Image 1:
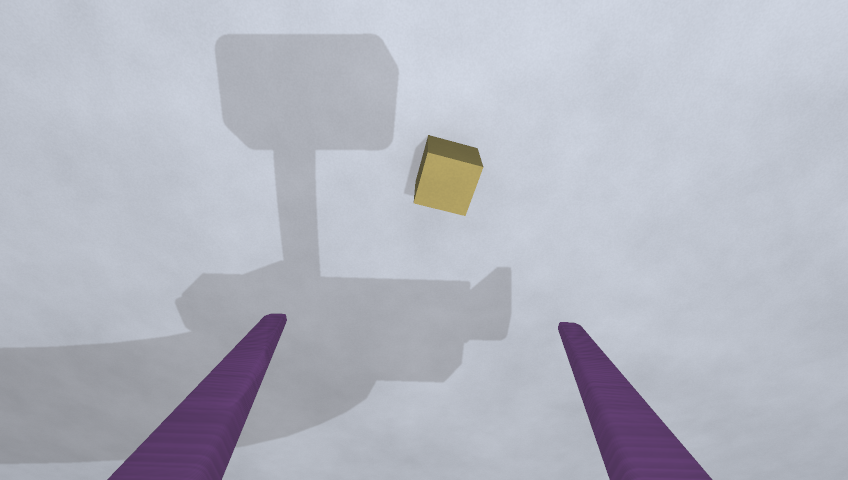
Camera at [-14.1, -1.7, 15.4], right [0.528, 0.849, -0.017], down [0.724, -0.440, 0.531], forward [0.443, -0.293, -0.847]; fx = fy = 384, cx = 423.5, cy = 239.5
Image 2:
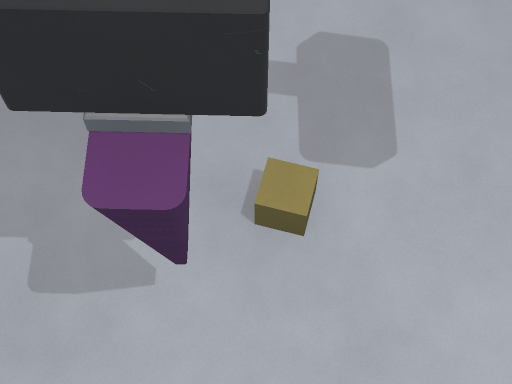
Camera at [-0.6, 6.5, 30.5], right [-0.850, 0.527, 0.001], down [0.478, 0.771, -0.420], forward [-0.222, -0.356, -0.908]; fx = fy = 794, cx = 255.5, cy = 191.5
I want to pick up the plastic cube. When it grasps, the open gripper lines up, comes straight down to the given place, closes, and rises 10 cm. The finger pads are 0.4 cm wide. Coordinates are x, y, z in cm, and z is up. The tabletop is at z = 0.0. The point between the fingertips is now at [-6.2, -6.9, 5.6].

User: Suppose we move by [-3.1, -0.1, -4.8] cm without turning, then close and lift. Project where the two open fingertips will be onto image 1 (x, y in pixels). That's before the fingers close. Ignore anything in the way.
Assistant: [269, 190] and [495, 197]

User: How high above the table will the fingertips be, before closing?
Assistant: 0.8 cm

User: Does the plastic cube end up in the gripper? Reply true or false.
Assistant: false

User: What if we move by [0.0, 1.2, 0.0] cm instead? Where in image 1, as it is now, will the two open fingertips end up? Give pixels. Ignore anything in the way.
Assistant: [313, 303] and [592, 311]

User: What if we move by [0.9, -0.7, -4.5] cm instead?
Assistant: [319, 267] and [524, 273]

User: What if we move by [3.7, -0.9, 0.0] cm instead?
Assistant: [333, 384] and [571, 391]

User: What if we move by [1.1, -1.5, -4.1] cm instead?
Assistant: [307, 282] and [512, 288]
